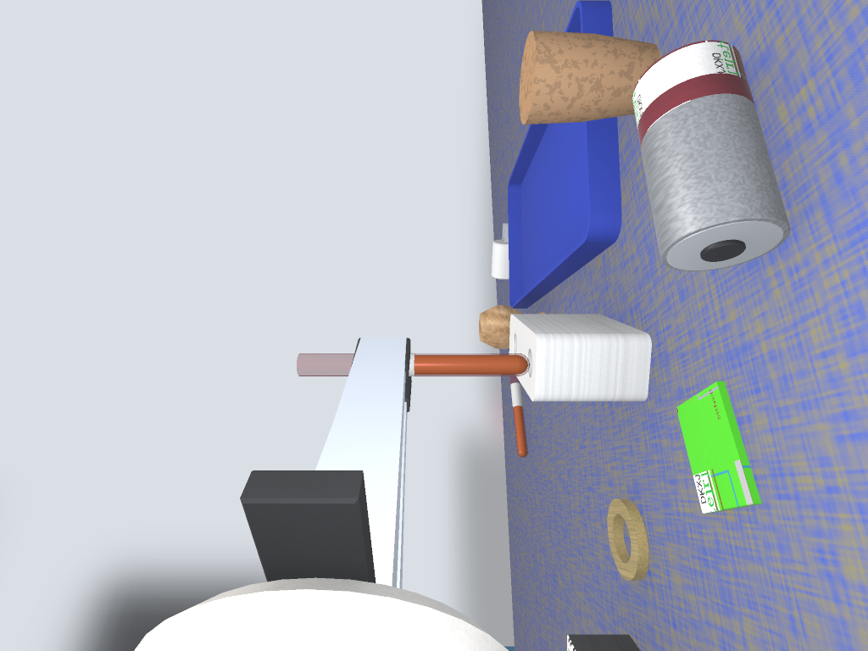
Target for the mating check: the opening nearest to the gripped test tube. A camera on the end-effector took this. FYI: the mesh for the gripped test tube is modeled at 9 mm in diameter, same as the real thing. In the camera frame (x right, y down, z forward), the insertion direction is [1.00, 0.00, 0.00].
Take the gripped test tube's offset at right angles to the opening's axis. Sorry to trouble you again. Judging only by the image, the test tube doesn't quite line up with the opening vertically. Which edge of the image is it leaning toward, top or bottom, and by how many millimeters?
Bottom, 0.7 mm

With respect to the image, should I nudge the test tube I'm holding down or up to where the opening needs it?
up

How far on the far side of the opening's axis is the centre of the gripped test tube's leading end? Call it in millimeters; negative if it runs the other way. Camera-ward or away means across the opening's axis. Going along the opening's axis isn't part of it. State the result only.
-0.8
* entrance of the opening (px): [529, 363]
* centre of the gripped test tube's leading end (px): [529, 364]
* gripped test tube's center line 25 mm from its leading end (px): [466, 364]
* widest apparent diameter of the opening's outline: 28 px
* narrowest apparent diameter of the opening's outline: 6 px
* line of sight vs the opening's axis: 78 deg
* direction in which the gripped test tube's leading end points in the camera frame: [1.00, 0.00, 0.00]
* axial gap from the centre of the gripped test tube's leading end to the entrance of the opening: 0.1 mm
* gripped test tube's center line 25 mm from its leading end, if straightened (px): [466, 364]
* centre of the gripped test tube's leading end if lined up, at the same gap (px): [529, 363]
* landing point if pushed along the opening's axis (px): [529, 364]
